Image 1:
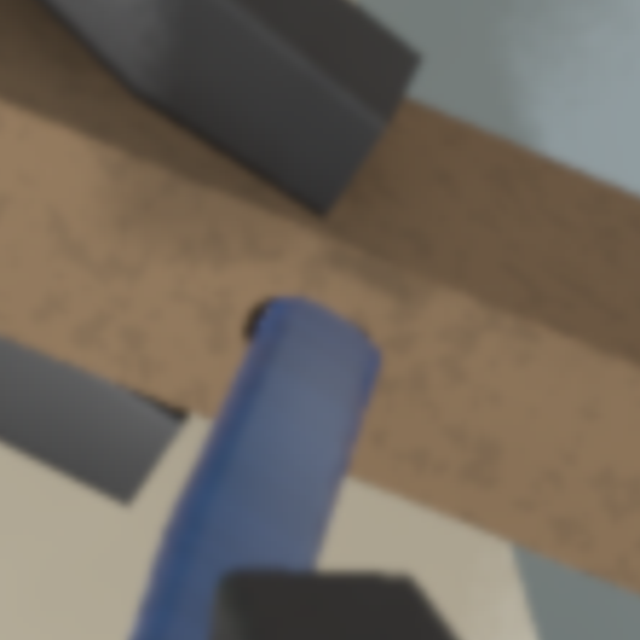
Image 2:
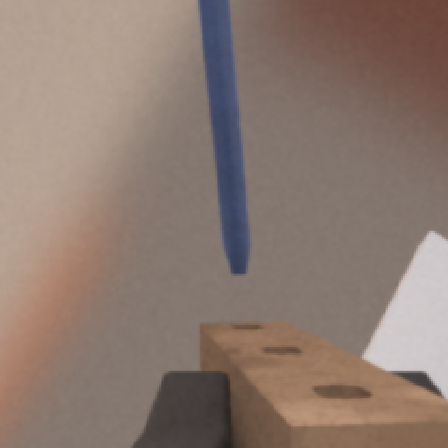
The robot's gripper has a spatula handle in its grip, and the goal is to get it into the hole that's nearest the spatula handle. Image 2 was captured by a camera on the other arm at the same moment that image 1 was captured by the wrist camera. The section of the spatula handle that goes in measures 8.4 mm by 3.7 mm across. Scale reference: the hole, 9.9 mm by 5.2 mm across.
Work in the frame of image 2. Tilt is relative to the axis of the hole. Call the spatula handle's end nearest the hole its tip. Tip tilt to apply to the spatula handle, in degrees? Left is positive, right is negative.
+4°
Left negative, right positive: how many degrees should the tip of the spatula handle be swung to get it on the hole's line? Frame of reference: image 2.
-4°
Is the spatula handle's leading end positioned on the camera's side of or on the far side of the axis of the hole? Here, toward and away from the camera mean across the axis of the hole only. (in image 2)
Camera's side
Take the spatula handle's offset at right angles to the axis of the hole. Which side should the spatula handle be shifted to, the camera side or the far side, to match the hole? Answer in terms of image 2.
The far side, 3.9 mm.
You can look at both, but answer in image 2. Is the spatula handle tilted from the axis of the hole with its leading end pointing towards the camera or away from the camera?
Away
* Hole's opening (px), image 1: (309, 341)
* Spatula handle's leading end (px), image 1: (327, 326)
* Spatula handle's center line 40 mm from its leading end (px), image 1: (260, 497)
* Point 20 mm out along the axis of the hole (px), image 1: (342, 479)
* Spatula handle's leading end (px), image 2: (238, 269)
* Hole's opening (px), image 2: (281, 350)
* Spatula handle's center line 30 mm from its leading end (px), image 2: (216, 33)
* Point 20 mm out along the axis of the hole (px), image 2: (279, 202)
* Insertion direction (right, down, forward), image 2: [0.02, 0.99, 0.12]
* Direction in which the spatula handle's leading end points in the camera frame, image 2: [0.11, 0.91, 0.40]
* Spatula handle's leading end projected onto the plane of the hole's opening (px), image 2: (240, 354)
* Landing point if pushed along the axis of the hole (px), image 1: (309, 254)
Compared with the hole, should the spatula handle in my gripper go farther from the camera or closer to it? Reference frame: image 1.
It should go farther from the camera.
